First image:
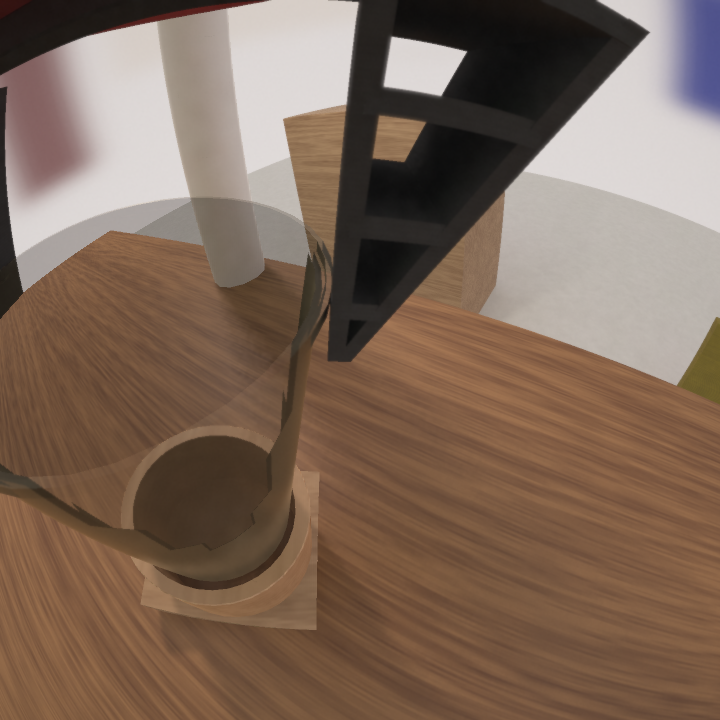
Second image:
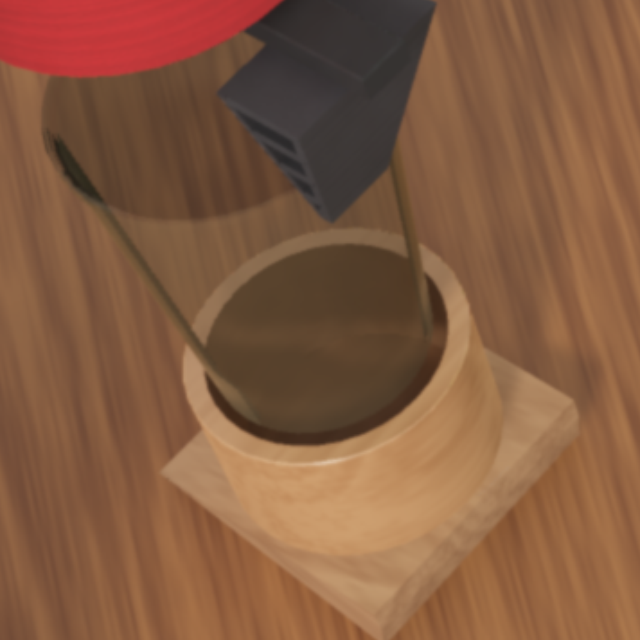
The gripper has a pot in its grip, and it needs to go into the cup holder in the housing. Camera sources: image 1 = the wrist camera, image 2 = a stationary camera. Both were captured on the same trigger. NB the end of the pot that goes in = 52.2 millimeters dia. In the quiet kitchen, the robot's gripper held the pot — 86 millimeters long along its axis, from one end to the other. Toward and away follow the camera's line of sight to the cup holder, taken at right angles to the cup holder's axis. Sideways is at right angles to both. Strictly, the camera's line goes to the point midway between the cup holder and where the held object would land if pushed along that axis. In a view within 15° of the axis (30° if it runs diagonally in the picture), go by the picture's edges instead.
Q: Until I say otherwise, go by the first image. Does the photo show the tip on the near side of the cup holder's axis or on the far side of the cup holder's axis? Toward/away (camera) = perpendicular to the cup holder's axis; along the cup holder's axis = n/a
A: Near side
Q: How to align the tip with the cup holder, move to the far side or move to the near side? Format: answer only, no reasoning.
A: Far side
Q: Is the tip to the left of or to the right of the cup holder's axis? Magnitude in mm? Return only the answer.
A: 0.7 mm right
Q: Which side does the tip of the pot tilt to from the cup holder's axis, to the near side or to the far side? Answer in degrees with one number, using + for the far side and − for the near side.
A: 0.0
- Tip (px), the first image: [212, 506]
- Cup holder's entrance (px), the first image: [210, 505]
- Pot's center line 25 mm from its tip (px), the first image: [191, 471]
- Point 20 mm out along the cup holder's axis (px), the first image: [193, 479]
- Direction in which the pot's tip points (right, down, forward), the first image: [-0.10, 0.72, 0.69]
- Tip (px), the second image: [322, 340]
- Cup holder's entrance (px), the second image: [325, 342]
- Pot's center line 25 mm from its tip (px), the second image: [293, 272]
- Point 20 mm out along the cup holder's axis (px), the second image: [302, 288]
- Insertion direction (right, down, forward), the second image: [0.15, 0.52, 0.84]
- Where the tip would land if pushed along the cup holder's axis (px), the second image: [322, 340]
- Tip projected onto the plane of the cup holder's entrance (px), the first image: [212, 506]
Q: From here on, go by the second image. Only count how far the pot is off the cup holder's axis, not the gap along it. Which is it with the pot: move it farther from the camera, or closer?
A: Move it closer to the camera, 0.8 mm.
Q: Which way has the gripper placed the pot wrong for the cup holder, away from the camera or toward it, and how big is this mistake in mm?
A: Away from the camera, 0.8 mm.
